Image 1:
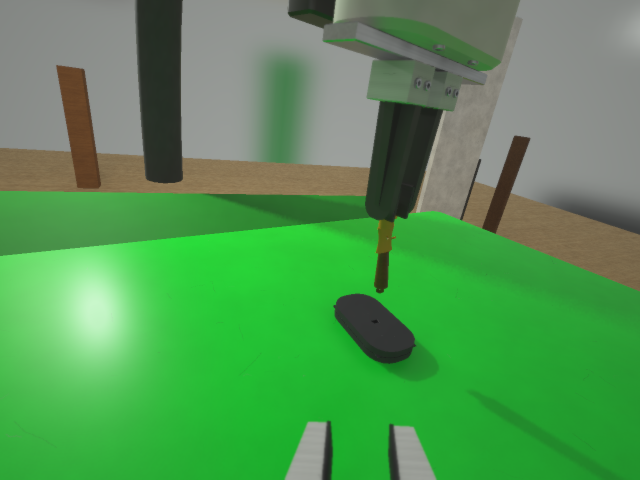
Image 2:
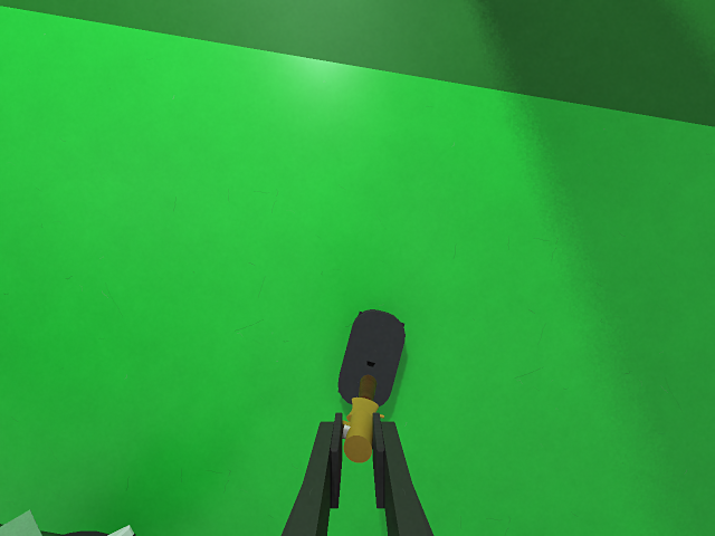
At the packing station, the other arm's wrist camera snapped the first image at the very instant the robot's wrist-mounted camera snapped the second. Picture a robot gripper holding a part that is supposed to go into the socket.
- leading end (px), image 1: (380, 292)
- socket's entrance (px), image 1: (375, 321)
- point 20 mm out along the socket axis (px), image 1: (381, 297)
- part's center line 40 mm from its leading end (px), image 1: (385, 236)
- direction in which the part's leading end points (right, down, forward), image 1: [0.00, 0.92, 0.40]
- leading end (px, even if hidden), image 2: (368, 380)
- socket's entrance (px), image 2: (370, 364)
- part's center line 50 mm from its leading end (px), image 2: (361, 426)
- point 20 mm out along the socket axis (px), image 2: (372, 377)
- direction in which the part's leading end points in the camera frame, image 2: [0.10, 0.08, 0.99]
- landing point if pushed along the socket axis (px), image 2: (367, 364)
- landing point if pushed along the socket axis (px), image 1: (373, 322)

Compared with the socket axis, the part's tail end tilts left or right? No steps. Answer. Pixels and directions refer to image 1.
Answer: left

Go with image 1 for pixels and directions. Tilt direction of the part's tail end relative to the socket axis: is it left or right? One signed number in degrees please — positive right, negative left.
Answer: -6.8

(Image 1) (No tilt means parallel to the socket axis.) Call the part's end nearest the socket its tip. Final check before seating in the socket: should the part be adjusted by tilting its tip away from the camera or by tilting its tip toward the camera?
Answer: It should be adjusted by tilting its tip 2.6° toward the camera.

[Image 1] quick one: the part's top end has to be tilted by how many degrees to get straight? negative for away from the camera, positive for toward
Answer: -2.6°

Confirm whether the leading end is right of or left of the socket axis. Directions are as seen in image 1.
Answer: left

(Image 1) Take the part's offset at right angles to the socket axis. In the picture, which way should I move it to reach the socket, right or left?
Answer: right

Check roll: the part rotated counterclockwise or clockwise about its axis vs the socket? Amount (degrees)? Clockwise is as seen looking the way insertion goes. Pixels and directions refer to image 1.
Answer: Unclear from this view: somewhere between 20.0° clockwise and 14.0° counterclockwise. A closer look or another angle would help.

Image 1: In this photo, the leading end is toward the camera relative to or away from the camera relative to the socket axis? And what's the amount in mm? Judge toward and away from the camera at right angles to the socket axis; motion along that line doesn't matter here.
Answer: toward, 1.8 mm

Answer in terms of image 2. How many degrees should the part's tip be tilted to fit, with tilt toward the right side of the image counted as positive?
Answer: -5.1°

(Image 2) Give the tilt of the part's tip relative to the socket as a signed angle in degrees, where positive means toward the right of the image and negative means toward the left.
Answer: +5.1°
